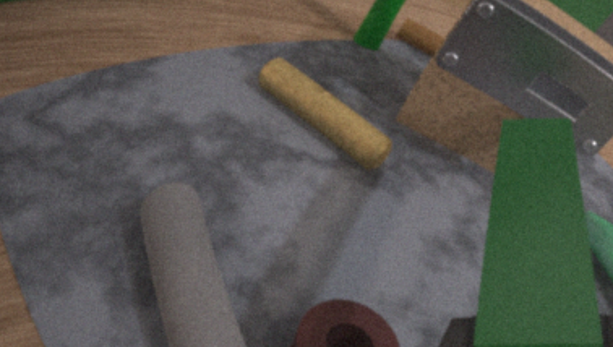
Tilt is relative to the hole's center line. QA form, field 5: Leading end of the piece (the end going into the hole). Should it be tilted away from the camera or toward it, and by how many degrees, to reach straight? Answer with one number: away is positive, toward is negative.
-2°
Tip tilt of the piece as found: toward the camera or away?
As found, the tip is tilted 2° away from the camera.
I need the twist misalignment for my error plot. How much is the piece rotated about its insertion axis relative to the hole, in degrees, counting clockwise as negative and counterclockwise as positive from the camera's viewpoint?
36°
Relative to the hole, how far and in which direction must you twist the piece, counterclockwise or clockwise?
Twist it 36° clockwise.
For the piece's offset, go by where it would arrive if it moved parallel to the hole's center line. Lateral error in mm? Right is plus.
-8.9 mm
